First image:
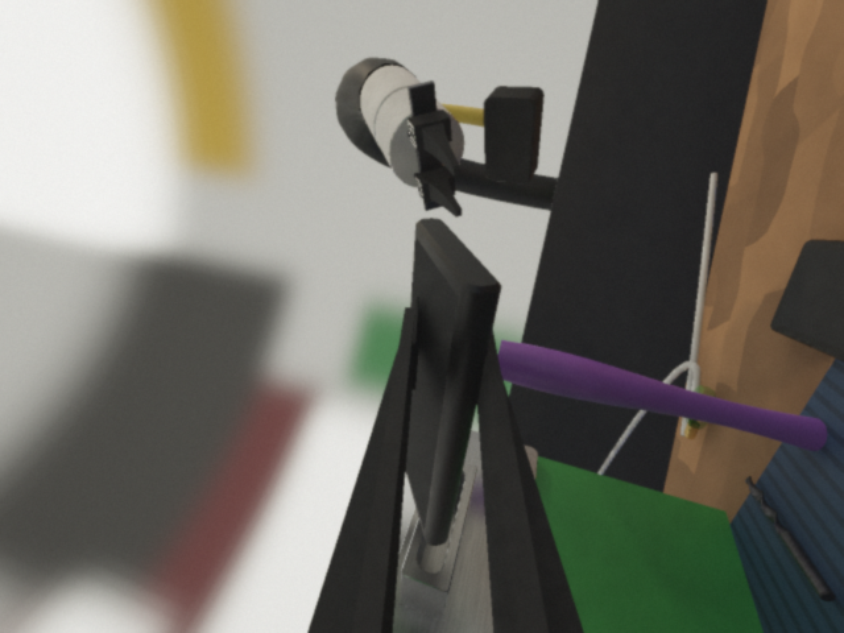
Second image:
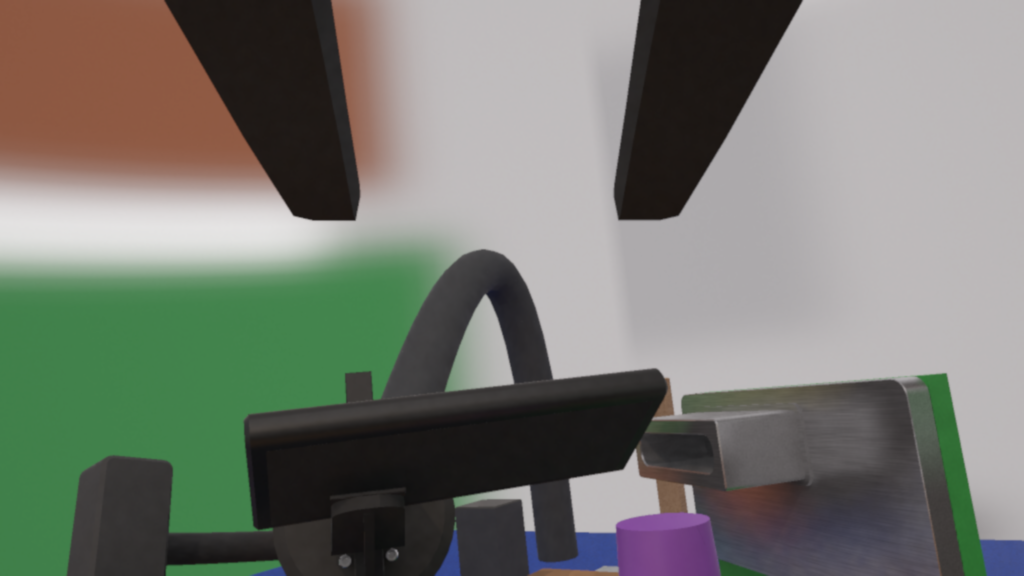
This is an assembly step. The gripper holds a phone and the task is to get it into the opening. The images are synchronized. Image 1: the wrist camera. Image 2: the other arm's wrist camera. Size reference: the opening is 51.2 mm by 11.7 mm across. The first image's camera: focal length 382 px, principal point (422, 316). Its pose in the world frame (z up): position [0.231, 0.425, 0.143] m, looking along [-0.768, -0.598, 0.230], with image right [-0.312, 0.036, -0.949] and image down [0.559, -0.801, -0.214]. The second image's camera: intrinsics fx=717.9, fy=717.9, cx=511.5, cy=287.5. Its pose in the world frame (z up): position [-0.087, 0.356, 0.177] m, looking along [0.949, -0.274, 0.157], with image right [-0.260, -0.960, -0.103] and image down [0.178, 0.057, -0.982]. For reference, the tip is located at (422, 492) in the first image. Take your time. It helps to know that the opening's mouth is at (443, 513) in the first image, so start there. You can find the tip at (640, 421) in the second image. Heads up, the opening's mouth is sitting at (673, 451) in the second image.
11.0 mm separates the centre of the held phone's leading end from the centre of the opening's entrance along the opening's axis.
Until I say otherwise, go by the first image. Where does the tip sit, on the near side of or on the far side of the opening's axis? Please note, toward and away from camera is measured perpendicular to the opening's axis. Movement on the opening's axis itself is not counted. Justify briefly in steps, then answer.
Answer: The first image: tip at (422, 492), opening at (443, 513)
The second image: tip at (640, 421), opening at (673, 451)
Let g be the gap along the axis, d the offset away from the first image's camera, and s the offset to the right in the first image
s ≈ -10.9 mm
In the first image it looks 7.1 mm out along the axis: 0.44 g + 0.89 d + 0.05 s = 7.1
In the second image it looks 8.8 mm out along the axis: 0.89 g - 0.45 d - 0.04 s = 8.8
Solving: g = 11.0 mm, d = 3.2 mm
Final answer: far side
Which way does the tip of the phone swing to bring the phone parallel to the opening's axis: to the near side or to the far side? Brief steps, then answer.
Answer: If it were straight, the phone would be seen about 29° from end-on
It's seen about 32° from end-on
Its rear end leans 32 - 29 = 3° to the far side, so its tip points to the near side
Final answer: far side
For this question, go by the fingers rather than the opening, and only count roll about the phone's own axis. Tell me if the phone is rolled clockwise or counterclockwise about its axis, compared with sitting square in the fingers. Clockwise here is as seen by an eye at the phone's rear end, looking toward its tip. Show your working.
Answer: Across its tip, its midline runs from (414, 494) to (430, 490)
Square in the fingers, that would run from (413, 491) to (430, 492)
So it's rolled about 19° counterclockwise
Final answer: counterclockwise
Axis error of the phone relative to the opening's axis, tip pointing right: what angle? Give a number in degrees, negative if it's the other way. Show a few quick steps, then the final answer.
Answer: Tip at (422, 492)
50 mm back along its center line: (431, 419)
If it were straight, that would be at (427, 425)
The difference has a component of 3.6 px right
At about 2.53 px/mm, that's 3.6 / 2.53 = 1.4 mm
Its rear end leans asin(1.4 / 50) = 2° that way, so its tip points left
Final answer: -2
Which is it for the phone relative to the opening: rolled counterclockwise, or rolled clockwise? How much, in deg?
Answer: counterclockwise, 34°
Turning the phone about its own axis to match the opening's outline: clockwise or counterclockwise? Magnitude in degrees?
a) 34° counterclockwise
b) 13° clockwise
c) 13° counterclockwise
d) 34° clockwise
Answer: d
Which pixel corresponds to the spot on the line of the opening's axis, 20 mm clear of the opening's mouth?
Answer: (446, 491)
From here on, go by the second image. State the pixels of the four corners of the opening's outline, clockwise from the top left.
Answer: (638, 433), (709, 435), (715, 474), (642, 464)
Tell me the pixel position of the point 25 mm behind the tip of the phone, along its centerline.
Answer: (573, 430)
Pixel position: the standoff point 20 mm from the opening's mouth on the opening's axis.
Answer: (619, 458)
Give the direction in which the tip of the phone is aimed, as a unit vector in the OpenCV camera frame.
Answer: [0.94, -0.06, 0.33]
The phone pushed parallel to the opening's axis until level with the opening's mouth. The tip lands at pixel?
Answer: (669, 417)
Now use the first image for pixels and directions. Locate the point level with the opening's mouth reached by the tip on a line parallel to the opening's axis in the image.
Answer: (421, 504)
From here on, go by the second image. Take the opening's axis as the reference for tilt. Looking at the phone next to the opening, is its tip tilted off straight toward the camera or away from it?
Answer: Its tip is tilted off away from the camera.
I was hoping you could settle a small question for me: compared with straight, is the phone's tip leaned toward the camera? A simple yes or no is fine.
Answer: No
